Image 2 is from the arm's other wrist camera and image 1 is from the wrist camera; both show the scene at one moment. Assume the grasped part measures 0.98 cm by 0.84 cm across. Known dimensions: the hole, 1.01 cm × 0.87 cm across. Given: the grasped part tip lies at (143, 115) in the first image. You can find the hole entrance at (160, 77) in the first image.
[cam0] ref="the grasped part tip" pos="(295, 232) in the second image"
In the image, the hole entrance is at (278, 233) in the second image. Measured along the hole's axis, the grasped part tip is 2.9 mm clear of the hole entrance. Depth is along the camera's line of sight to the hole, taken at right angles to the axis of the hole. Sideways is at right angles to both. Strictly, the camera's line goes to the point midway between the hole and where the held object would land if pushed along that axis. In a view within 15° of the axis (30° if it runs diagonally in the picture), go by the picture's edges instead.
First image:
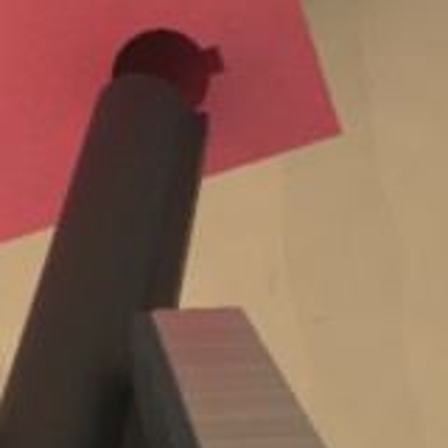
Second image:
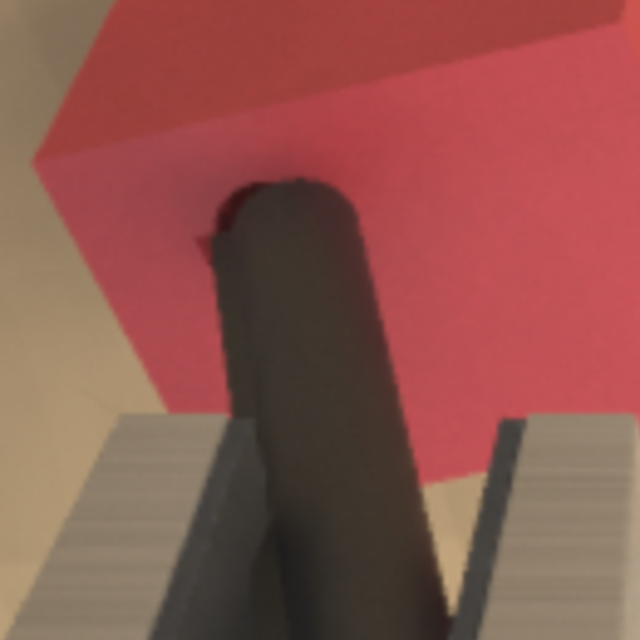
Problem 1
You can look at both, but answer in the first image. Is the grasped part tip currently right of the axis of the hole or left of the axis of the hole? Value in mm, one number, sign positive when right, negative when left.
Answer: -2.8
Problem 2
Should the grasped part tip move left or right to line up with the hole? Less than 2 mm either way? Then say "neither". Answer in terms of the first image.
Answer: right
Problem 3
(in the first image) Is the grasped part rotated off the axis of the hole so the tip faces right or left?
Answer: right
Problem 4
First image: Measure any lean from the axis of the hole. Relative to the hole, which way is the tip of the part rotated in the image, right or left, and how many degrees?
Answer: Right, 20 degrees
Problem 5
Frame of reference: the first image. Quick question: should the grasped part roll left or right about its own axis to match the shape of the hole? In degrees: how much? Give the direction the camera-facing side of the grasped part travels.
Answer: left, 16 deg
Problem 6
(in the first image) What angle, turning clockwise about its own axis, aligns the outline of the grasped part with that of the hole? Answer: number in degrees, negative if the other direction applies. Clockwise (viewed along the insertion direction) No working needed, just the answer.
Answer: -16
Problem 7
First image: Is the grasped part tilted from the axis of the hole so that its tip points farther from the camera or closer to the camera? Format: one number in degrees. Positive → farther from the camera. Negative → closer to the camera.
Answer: -1
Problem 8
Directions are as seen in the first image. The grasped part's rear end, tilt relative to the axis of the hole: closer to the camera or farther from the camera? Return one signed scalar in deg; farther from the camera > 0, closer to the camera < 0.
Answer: 1
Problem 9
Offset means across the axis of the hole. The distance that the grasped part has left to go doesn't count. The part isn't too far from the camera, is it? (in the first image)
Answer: Yes, it is.
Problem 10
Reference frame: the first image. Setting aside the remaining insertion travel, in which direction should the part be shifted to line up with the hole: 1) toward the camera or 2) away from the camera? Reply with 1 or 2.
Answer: 1
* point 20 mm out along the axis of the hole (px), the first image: (210, 173)
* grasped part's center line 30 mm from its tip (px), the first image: (85, 342)
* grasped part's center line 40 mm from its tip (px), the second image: (357, 566)
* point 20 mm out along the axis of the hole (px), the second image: (206, 427)
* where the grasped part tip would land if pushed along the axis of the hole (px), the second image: (305, 207)
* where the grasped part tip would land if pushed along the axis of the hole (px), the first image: (138, 103)
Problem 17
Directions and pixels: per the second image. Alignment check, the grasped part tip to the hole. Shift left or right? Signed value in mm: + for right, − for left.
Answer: -1.0
